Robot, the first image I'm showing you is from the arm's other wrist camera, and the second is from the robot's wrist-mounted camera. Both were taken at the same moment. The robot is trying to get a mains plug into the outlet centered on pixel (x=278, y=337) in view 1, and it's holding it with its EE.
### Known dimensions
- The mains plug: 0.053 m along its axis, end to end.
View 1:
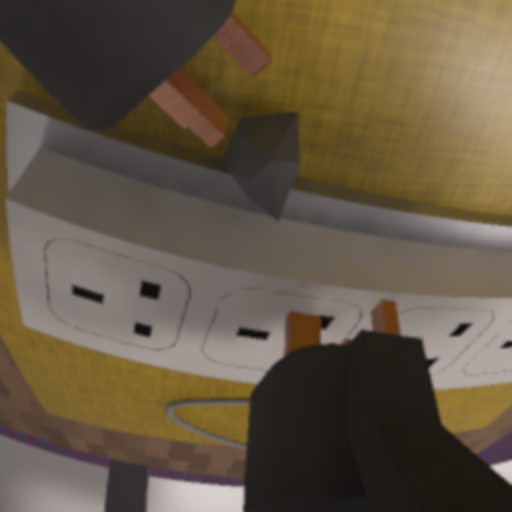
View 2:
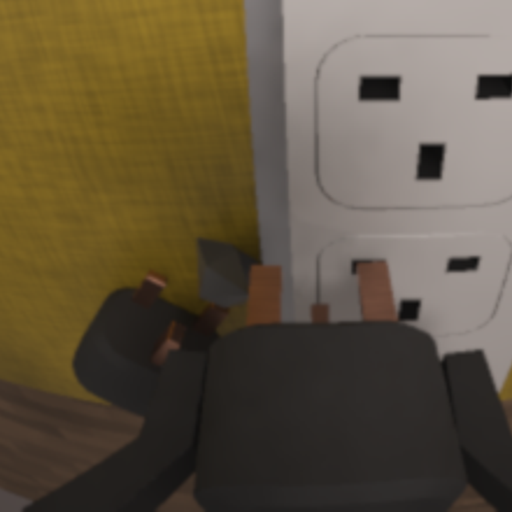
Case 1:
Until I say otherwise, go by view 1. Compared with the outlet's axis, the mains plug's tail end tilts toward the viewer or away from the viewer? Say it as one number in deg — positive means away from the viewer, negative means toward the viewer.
3.0

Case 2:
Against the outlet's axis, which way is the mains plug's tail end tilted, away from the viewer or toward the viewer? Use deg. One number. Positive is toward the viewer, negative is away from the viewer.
-3.0

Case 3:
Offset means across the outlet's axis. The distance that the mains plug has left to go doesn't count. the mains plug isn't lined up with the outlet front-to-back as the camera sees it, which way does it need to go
back, away from the camera

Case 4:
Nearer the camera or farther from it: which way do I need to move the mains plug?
Farther from it.

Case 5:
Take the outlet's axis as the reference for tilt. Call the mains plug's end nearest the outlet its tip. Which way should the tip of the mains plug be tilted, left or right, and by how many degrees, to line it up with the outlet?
Left, 5.2 degrees

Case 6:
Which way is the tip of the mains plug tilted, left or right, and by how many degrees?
Right, 5.2 degrees
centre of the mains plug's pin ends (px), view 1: (330, 320)
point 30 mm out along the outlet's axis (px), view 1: (284, 428)
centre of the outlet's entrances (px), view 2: (412, 292)
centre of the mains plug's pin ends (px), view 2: (319, 294)
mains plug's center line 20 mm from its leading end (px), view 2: (323, 369)
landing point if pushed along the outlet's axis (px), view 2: (321, 273)
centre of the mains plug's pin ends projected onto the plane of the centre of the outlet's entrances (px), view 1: (327, 301)
